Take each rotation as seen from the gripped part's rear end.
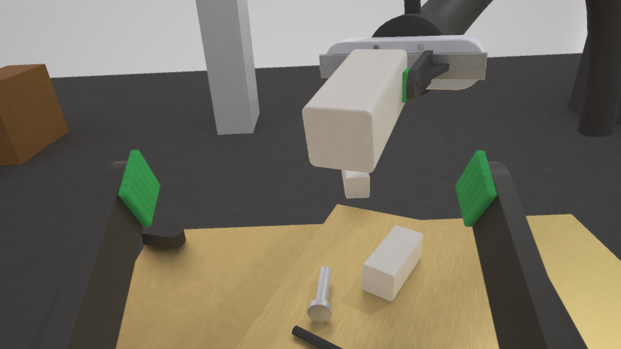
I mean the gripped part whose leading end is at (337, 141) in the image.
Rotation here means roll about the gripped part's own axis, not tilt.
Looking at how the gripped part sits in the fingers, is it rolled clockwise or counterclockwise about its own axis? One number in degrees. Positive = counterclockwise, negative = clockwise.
1
